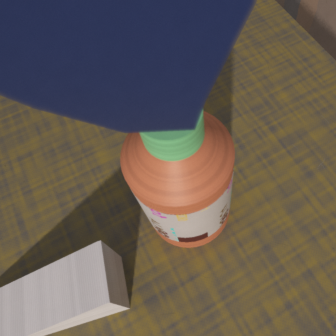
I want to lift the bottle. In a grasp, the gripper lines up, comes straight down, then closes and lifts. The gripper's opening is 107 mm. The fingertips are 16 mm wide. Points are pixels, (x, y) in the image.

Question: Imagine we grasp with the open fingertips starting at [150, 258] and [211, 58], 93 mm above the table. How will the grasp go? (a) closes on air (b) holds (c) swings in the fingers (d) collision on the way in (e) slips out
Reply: b
